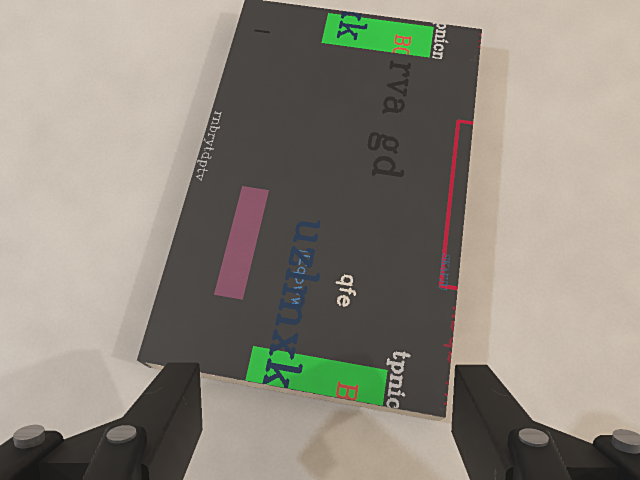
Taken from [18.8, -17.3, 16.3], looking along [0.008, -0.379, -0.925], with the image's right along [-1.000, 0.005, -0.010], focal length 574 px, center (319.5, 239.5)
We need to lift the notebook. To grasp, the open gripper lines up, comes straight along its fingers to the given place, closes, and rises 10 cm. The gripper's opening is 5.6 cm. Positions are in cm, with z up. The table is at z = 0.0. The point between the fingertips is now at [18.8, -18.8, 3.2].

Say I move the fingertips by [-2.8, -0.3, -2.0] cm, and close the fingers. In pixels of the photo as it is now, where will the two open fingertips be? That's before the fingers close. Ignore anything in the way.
[328, 392] and [546, 394]

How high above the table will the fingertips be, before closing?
1.1 cm

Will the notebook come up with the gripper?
No.

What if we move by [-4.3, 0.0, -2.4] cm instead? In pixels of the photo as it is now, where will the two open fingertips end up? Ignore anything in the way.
[384, 407] and [600, 409]

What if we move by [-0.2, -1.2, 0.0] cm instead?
[213, 344] and [456, 346]

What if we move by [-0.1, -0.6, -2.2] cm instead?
[225, 385] and [438, 387]
